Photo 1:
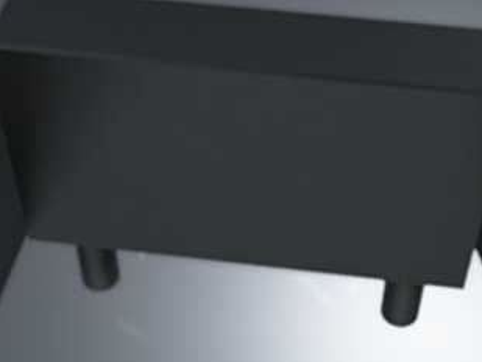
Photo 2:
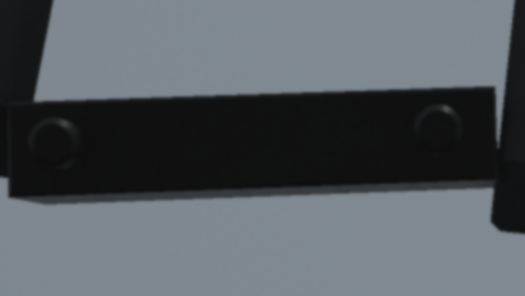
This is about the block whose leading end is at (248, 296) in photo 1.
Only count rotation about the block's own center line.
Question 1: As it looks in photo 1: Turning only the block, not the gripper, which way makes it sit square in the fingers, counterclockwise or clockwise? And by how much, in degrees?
Counterclockwise, 8 degrees
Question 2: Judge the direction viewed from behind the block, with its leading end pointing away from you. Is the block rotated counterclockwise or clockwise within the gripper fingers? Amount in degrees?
Clockwise, 8 degrees
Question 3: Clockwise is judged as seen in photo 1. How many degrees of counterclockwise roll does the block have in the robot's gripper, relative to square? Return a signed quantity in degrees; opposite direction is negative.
-8
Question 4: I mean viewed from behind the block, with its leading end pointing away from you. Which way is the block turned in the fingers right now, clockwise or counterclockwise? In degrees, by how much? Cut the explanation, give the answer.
Clockwise, 8 degrees
